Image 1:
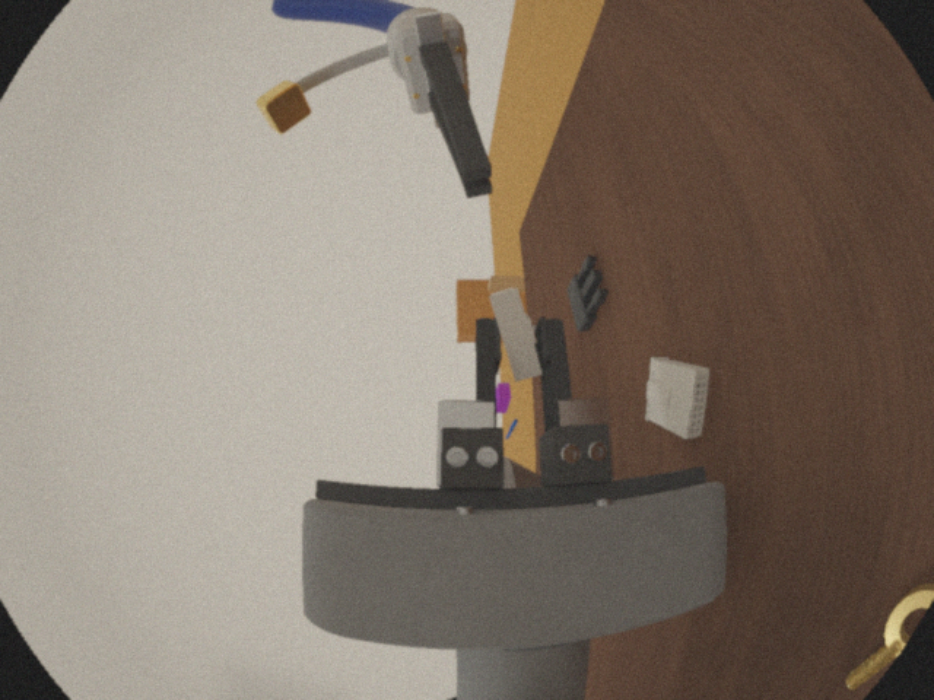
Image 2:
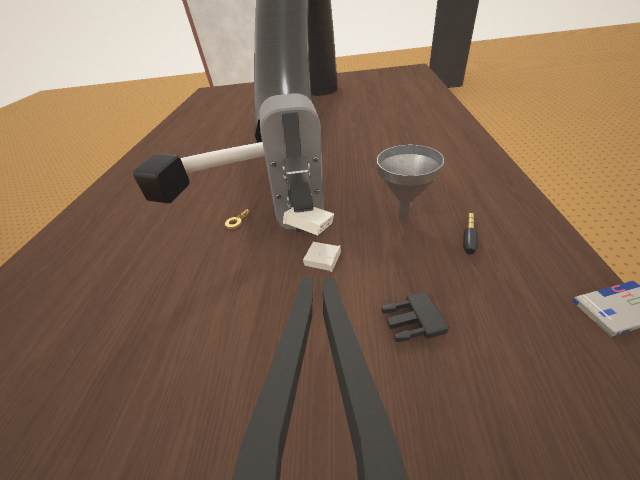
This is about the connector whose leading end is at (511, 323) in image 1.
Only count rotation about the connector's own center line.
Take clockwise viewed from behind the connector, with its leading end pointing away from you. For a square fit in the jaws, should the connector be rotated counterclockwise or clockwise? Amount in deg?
18° clockwise

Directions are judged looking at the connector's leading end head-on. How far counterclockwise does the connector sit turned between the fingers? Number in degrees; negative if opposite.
-18

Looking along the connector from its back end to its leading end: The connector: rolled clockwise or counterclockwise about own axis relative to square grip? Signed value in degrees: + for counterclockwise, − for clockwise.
18

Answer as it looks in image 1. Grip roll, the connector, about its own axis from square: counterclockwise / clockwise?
Counterclockwise
